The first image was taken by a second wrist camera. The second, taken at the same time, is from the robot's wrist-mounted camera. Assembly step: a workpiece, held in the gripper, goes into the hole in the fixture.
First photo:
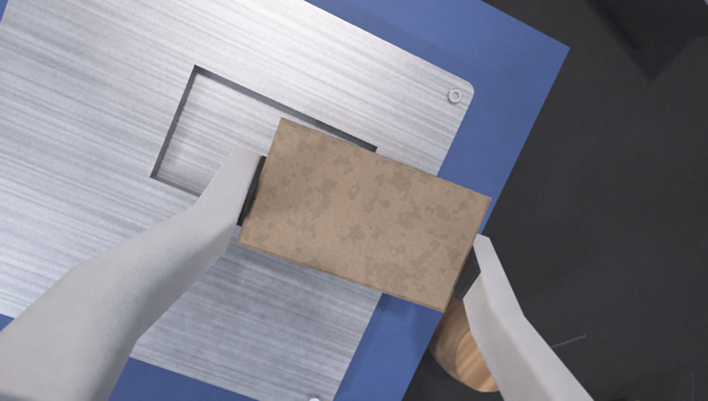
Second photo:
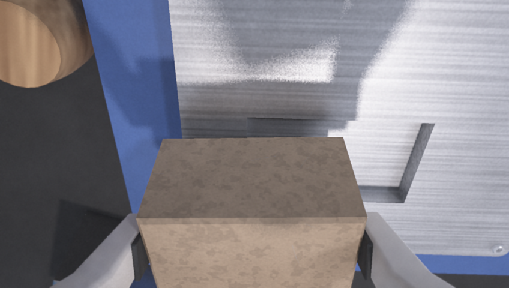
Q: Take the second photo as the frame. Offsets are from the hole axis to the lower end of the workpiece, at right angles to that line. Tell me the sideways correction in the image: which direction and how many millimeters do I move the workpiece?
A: Right, 25.7 mm
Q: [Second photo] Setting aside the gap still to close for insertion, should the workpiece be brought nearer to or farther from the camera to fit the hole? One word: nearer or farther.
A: farther
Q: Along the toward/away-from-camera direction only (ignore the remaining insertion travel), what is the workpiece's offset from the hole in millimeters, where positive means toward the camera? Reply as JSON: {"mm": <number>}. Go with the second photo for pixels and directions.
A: {"mm": 4.5}
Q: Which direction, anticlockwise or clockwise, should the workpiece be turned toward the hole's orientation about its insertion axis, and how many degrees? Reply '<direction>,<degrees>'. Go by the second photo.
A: clockwise,3
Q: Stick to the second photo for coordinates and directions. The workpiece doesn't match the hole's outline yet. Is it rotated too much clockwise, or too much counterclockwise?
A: It's rotated too much counterclockwise.
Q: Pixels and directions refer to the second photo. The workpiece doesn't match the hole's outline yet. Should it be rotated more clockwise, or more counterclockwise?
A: It should be rotated more clockwise.
